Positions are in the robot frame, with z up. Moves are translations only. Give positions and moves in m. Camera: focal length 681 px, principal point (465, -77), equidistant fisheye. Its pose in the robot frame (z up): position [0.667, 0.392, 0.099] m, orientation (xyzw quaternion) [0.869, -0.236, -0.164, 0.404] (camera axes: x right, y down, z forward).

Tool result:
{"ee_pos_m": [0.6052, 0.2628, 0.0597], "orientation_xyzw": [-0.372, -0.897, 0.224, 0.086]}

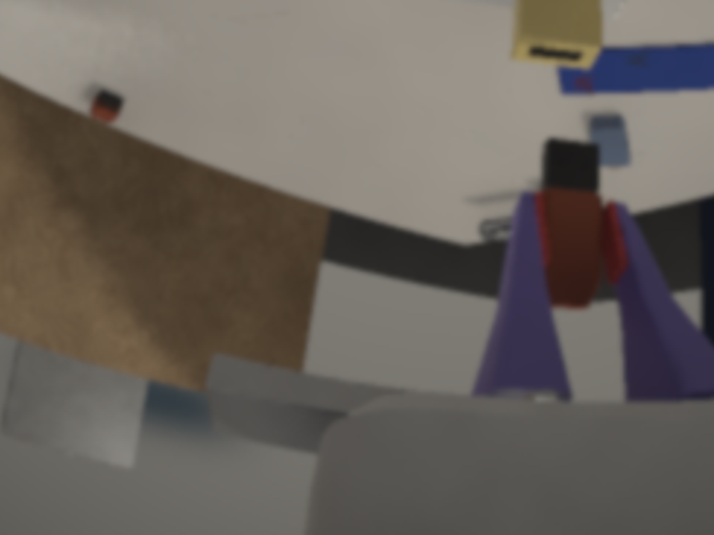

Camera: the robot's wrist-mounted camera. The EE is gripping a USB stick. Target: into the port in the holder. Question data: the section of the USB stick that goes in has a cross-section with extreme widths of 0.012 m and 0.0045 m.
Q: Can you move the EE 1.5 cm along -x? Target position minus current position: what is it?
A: [-0.0150, 0.0000, 0.0000]
